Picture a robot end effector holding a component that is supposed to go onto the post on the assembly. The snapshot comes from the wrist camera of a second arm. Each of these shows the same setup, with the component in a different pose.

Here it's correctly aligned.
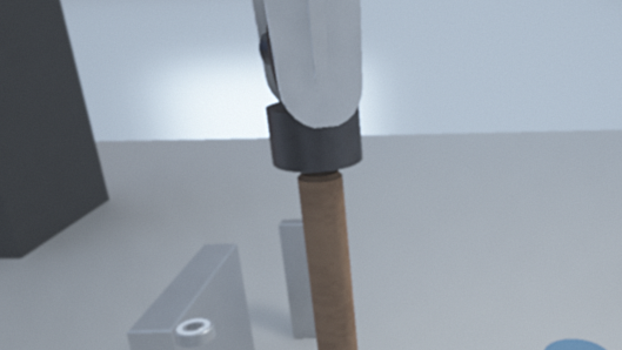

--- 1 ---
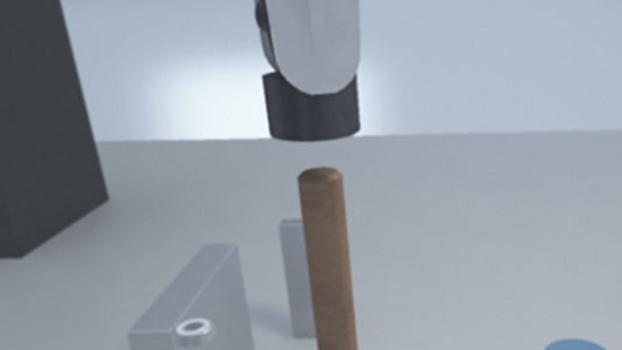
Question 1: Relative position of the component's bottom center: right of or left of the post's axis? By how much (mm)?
0.1 mm right

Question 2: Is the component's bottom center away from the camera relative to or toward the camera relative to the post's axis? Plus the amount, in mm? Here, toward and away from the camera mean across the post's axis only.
0.1 mm away

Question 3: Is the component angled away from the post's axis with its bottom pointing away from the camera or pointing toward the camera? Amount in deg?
0.2° away

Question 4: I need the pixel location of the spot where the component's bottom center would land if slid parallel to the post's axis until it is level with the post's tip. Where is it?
(319, 171)

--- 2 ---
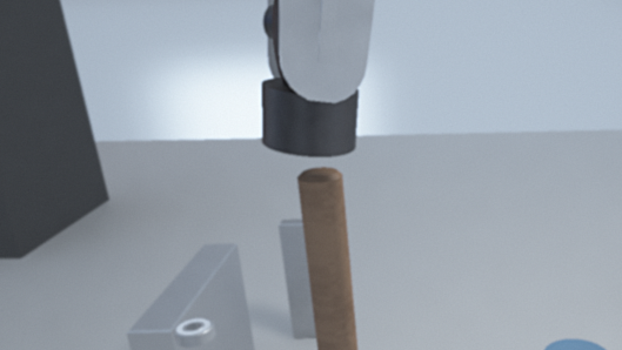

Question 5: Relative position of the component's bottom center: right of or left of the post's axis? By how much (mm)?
1.7 mm left

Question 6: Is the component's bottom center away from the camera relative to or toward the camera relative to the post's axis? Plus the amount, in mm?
3.6 mm toward

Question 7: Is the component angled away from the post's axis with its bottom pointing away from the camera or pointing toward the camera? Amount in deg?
2.1° away

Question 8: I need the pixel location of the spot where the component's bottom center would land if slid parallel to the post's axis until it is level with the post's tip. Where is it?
(312, 176)

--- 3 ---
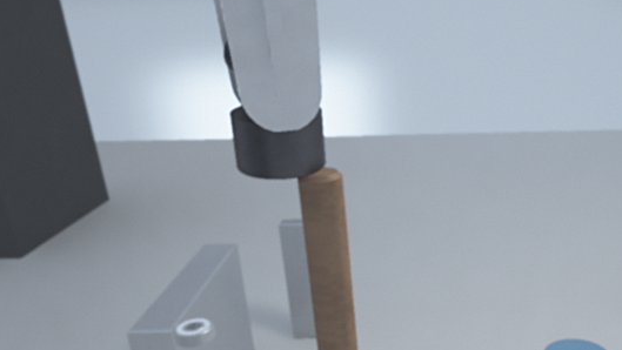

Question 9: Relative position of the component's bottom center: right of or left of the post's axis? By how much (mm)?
9.1 mm left

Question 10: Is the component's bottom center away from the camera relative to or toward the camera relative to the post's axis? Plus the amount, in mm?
5.8 mm away

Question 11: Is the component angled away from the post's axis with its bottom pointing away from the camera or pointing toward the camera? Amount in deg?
4.8° away

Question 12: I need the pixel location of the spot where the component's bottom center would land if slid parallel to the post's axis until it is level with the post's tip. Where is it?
(282, 168)

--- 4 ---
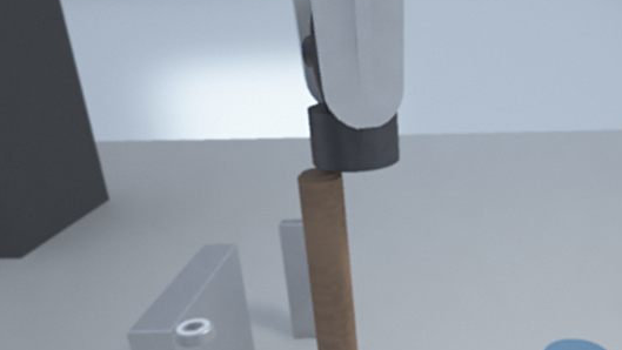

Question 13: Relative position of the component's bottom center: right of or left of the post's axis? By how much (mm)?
9.6 mm right

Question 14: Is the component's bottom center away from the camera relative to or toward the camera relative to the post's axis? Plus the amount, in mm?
1.7 mm away

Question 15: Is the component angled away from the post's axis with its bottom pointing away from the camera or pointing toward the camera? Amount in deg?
0.1° toward

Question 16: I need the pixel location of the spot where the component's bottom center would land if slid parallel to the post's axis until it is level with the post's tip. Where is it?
(357, 167)

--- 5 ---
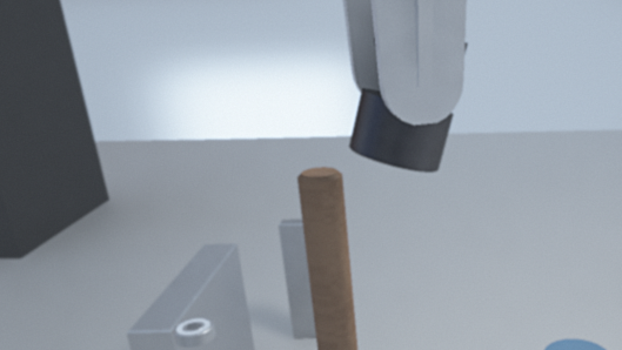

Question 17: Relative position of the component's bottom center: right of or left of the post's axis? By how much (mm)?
18.5 mm right

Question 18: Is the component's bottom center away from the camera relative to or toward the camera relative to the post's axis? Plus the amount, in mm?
8.6 mm toward

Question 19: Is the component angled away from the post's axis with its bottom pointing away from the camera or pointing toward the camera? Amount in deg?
3.3° toward

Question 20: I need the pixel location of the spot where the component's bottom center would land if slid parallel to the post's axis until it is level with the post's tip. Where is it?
(395, 176)

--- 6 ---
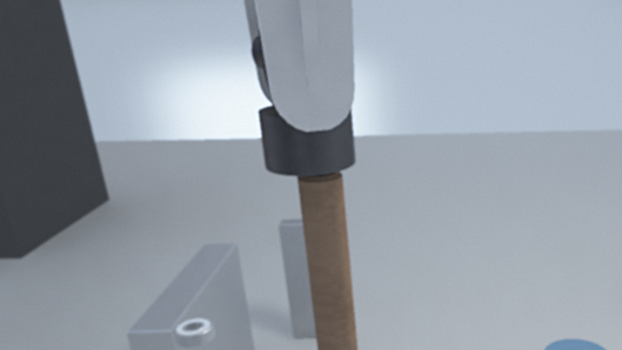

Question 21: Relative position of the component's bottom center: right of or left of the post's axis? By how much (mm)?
1.8 mm left

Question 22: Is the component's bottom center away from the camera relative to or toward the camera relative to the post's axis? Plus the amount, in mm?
0.2 mm toward

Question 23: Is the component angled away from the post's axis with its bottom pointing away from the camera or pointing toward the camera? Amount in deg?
0.1° toward

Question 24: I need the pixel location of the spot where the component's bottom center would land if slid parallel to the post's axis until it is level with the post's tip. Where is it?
(312, 172)

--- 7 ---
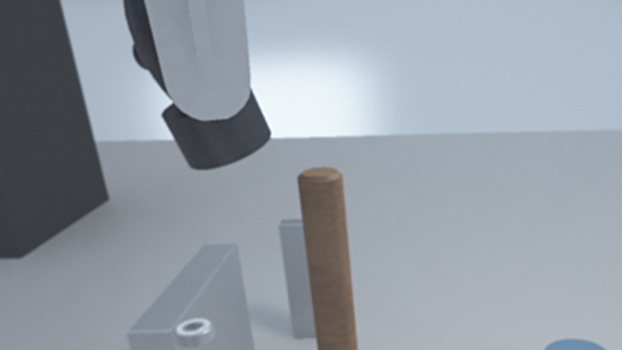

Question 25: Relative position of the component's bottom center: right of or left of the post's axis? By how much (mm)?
20.9 mm left

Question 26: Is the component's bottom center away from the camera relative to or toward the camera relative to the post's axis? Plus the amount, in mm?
10.7 mm away

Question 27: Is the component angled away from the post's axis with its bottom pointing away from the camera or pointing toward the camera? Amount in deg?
7.2° away

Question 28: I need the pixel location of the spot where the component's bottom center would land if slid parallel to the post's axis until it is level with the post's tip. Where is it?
(234, 168)
